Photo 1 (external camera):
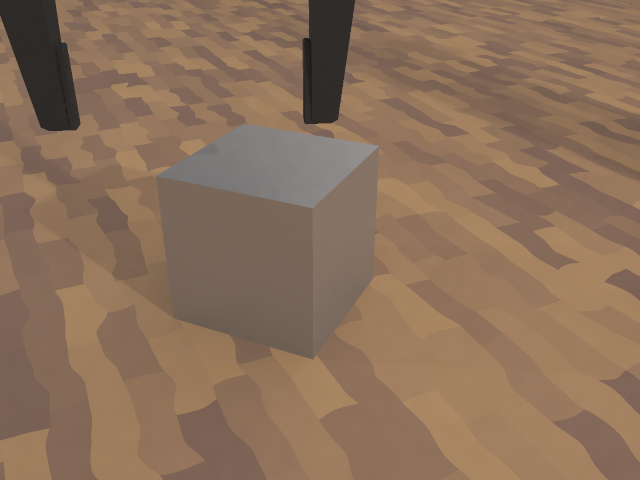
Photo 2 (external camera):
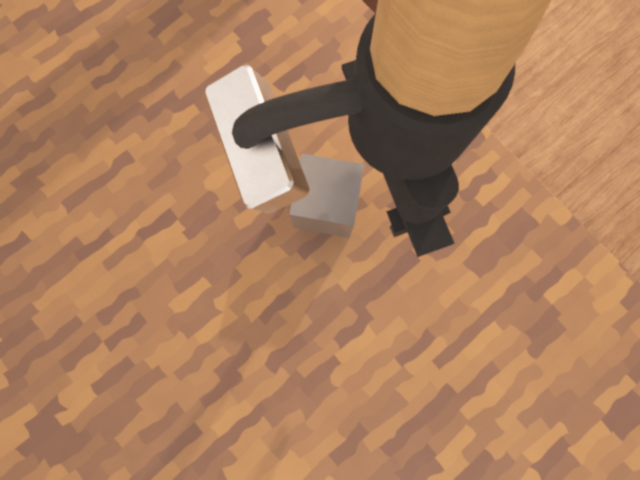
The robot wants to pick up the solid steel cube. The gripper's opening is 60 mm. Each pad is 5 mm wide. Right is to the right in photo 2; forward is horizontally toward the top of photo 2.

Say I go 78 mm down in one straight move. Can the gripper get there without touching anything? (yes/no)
no
